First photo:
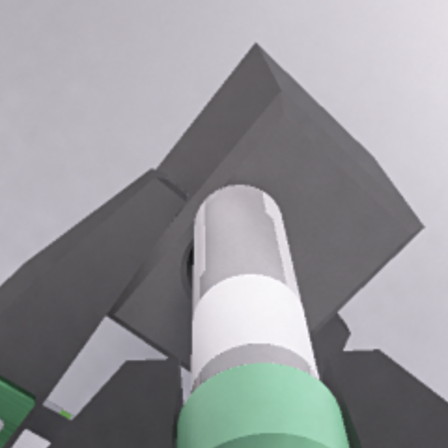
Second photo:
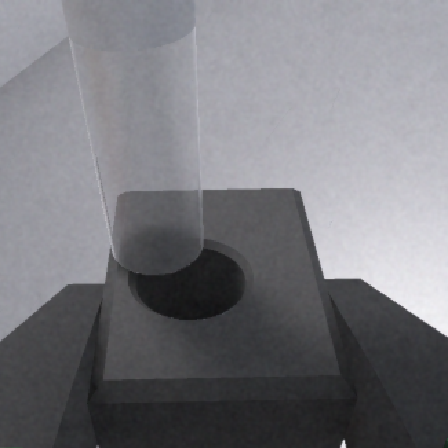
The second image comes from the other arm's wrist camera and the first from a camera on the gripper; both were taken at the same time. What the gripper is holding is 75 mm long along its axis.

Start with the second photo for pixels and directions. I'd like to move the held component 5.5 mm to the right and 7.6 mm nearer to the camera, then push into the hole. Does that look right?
Yes. It's already straight, so go ahead.
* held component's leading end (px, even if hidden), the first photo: (238, 226)
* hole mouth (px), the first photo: (235, 271)
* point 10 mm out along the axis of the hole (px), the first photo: (239, 295)
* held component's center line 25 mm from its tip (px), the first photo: (244, 288)
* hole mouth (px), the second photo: (190, 275)
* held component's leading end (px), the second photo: (158, 248)
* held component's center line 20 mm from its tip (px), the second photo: (146, 146)
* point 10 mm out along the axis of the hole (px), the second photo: (189, 227)
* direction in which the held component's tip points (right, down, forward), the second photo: [0.04, 0.67, 0.74]
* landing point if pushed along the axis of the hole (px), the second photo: (158, 250)
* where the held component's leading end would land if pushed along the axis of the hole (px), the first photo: (238, 225)
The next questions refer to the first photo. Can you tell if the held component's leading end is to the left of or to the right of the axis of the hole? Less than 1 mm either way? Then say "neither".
right
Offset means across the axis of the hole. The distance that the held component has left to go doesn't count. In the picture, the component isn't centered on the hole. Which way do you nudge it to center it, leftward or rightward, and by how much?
Leftward, 2.2 mm
